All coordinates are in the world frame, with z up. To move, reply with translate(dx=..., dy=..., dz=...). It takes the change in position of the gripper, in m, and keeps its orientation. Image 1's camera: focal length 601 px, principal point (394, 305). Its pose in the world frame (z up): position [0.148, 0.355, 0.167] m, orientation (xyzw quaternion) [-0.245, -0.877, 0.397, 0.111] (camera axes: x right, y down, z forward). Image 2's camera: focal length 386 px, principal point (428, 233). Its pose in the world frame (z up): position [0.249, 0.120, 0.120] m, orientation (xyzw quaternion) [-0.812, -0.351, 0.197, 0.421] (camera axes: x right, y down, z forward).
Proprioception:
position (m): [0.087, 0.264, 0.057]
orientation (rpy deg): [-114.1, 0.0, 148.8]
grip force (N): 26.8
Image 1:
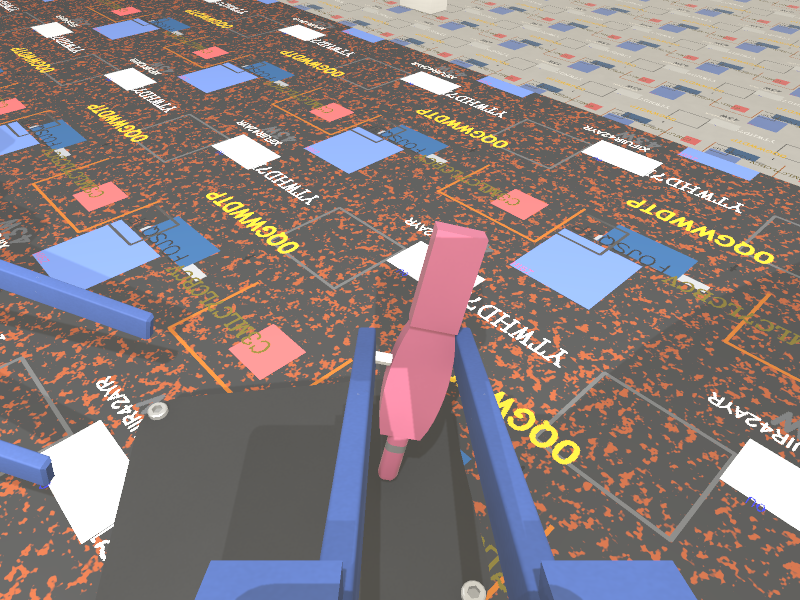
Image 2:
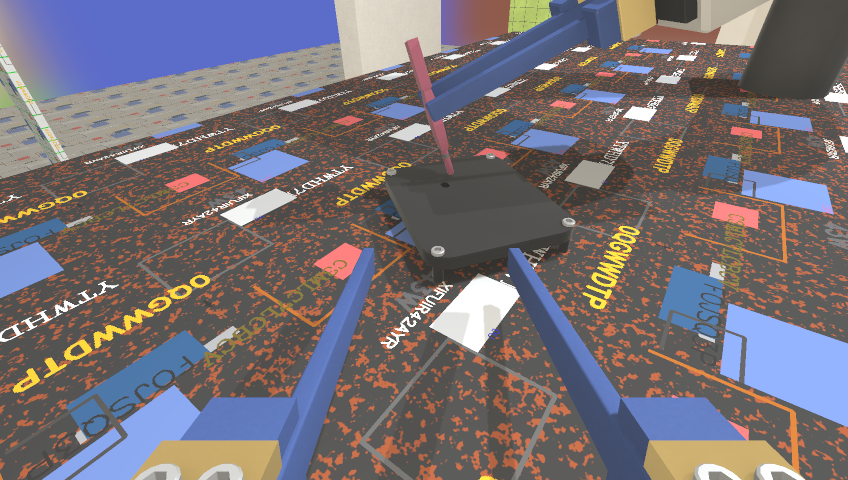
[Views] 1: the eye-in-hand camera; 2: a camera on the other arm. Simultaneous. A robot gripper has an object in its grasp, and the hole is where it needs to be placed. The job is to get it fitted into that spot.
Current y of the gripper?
0.264

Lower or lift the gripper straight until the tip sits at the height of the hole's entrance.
translate(dx=0.000, dy=0.000, dz=-0.002)
